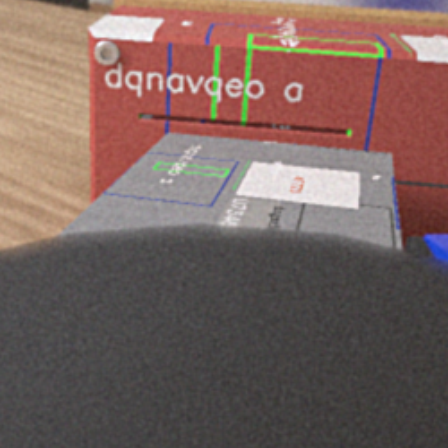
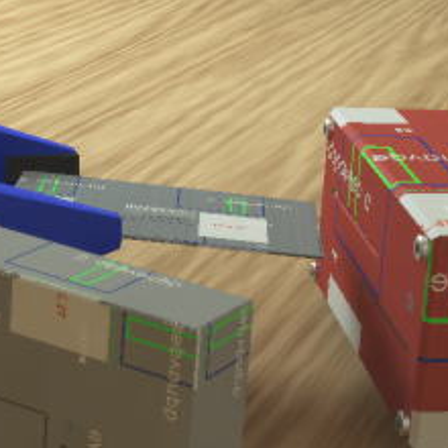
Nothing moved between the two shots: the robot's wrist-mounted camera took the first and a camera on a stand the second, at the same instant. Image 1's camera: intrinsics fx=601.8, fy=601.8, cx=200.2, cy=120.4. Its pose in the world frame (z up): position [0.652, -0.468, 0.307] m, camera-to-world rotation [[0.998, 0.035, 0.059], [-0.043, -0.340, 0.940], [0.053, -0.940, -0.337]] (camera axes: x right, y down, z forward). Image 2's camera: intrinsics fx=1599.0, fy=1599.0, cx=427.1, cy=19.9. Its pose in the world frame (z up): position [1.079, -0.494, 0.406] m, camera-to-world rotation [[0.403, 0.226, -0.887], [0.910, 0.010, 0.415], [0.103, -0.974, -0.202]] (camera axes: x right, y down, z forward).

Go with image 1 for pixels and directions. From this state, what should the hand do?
Swing the grasped part's back end 10° to the right and 4° further from the camera, pivoting on its tip. Twist it 3° clockwise, as seen from its back end. Move the grasped part 7.8 mm to the left and 0.7 mm nearer to the camera. Then push it straight in.
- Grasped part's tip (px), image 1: (274, 144)
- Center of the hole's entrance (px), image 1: (243, 125)
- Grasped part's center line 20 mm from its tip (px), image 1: (261, 172)
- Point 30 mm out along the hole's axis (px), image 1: (240, 172)
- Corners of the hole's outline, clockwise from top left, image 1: (144, 115), (344, 130), (343, 135), (144, 119)
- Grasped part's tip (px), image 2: (319, 229)
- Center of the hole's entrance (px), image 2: (353, 220)
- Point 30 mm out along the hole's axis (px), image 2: (251, 220)
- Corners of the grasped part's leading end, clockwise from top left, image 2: (315, 203), (324, 255), (324, 258), (315, 206)
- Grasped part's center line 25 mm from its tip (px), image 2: (231, 219)
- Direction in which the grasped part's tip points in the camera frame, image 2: [0.98, 0.13, 0.14]
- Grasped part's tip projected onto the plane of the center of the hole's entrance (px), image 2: (360, 229)
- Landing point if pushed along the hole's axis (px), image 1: (273, 127)
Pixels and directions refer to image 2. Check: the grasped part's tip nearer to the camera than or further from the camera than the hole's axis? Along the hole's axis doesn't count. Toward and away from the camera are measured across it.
Nearer
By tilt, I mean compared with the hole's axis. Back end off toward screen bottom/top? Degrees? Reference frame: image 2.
Toward screen top, 6°
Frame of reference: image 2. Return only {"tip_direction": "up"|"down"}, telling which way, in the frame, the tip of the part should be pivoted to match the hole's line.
{"tip_direction": "up"}
